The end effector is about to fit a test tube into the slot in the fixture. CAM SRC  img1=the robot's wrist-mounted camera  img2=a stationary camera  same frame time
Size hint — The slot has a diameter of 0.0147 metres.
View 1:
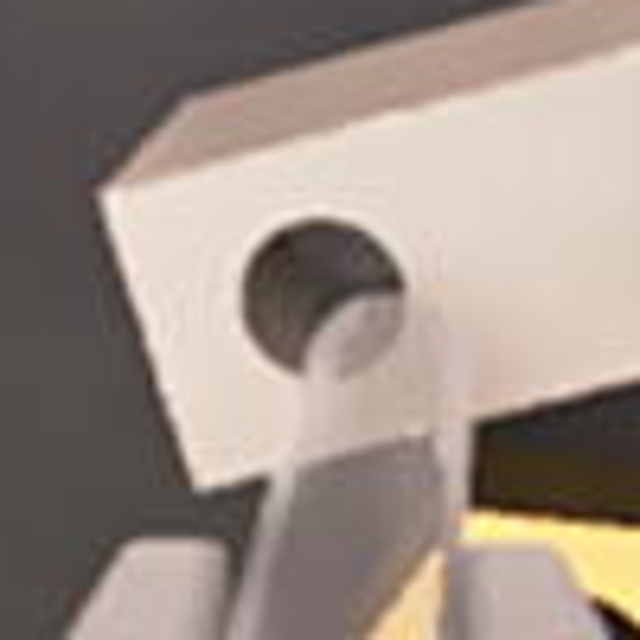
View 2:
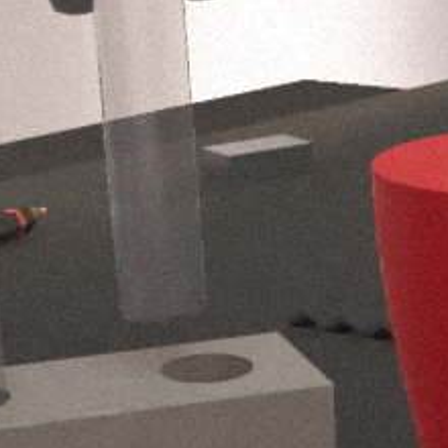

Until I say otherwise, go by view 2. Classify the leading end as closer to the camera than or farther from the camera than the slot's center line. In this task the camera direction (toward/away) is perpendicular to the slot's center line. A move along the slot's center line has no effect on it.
Farther
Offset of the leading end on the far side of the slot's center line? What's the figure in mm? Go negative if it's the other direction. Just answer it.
3.7
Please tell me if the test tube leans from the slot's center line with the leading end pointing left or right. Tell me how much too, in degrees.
Right, 1°
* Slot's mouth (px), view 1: (322,300)
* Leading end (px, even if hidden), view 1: (389,369)
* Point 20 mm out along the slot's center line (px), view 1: (295,372)
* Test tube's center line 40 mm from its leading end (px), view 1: (358,566)
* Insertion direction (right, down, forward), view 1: [0.05, -0.20, 0.98]
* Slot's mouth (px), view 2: (206,367)
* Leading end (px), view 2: (163,311)
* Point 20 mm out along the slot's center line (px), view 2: (200,243)
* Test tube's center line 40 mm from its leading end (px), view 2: (142,52)
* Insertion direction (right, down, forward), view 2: [0.08, 0.93, 0.36]
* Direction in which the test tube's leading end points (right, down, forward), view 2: [0.10, 0.93, 0.36]
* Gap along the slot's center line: 8.5 mm
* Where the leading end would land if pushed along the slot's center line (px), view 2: (166,362)
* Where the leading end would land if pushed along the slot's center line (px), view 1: (397,338)
